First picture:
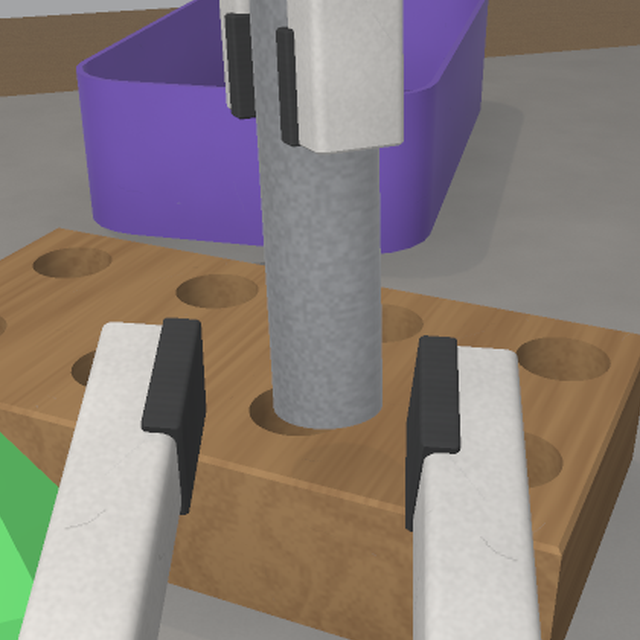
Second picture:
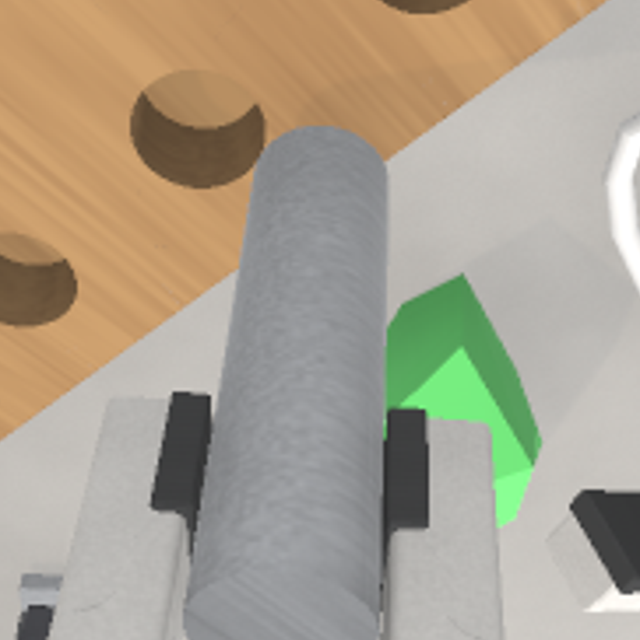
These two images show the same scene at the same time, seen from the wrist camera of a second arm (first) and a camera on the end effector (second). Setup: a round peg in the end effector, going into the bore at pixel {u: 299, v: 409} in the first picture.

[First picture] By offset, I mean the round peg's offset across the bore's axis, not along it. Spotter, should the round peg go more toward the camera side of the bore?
No

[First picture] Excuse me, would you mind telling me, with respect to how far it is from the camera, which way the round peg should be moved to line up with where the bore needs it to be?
Farther from the camera

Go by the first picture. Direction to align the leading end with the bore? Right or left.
left

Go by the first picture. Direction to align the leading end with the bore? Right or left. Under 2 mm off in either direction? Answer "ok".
left

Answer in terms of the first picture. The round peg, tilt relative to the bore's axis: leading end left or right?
right

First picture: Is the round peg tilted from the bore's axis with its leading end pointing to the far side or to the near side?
near side

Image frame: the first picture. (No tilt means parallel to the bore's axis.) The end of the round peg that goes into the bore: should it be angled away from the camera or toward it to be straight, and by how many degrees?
Away from the camera, 5°
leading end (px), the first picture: (328,404)
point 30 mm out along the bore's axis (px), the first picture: (297,283)
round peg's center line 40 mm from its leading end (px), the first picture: (320,207)
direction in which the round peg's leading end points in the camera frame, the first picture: [0.04, 0.90, 0.43]
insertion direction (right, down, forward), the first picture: [0.00, 0.87, 0.50]
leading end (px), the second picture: (321,185)
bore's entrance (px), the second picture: (198,131)
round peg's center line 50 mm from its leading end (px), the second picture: (300,409)
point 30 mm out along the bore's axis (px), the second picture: (191,244)
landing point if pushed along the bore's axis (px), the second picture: (318,142)
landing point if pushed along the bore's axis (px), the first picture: (328,456)
